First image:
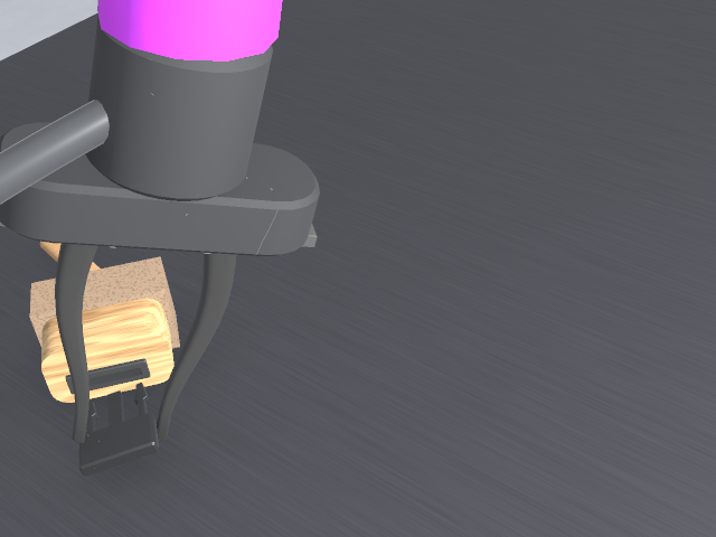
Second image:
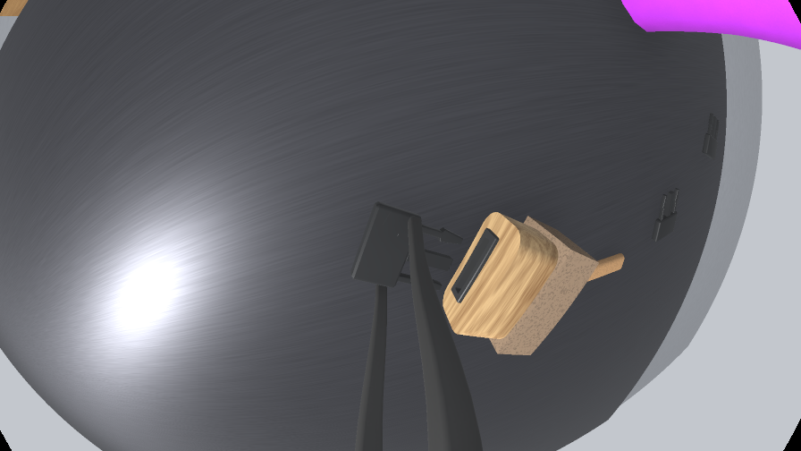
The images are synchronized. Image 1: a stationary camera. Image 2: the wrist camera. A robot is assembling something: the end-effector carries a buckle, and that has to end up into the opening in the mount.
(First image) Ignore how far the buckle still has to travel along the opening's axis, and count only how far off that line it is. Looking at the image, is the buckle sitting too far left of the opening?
No

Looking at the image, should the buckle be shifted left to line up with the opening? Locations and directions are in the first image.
Yes

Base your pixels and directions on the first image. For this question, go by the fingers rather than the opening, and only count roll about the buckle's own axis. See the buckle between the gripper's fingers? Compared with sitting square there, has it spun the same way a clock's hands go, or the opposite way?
It has spun the opposite way to a clock's hands, by 27°.

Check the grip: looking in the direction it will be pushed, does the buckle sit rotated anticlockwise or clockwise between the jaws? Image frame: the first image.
It sits rotated anticlockwise between the jaws.

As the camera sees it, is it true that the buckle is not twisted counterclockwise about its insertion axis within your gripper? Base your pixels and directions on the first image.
No

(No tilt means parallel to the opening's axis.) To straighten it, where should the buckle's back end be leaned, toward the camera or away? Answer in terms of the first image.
It should be leaned away from the camera.

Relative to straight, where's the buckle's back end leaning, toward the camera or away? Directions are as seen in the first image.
It's leaning toward the camera.

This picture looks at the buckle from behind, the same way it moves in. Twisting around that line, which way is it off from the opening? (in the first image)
Counterclockwise.

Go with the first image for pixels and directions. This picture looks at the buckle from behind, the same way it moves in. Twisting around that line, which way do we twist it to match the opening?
Clockwise.

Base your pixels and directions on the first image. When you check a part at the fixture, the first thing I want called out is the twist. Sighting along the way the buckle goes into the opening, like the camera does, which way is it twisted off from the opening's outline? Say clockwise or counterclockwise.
counterclockwise
